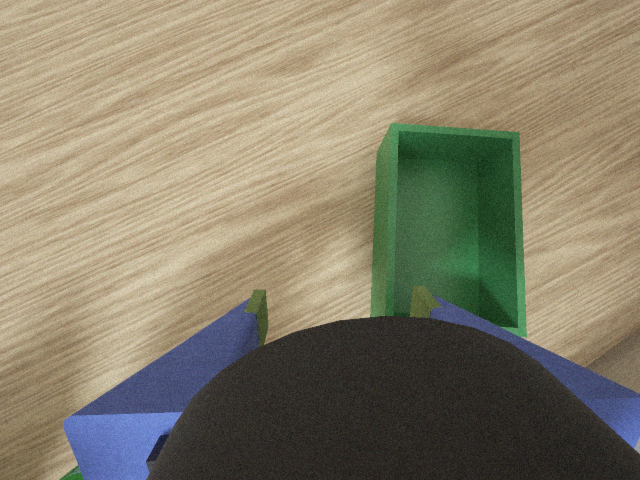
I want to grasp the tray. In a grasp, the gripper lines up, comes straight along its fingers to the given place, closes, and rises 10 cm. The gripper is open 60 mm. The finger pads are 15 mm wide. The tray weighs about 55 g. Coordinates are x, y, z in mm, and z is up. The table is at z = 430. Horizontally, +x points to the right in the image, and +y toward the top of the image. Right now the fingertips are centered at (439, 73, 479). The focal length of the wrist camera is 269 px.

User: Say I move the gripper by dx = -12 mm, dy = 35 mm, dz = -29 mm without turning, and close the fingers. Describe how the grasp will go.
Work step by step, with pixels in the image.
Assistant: Open fingertips: (256, 235) and (366, 233)
Their height above the table: 20 mm
Way in: a finger hits the tray at (387, 260).
Answer: A finger hits the tray on the way in.

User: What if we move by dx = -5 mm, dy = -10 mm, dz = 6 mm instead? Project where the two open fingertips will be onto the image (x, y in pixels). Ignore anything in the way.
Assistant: (250, 337) and (403, 333)

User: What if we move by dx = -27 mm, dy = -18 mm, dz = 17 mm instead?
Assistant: (179, 367) and (354, 362)

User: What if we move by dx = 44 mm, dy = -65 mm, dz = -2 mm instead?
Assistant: (376, 477) and (526, 471)

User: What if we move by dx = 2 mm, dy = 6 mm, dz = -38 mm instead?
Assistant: (282, 289) and (388, 286)

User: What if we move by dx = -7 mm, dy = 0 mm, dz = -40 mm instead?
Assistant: (266, 299) and (372, 297)

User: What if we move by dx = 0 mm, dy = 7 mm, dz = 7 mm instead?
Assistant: (265, 291) and (417, 287)
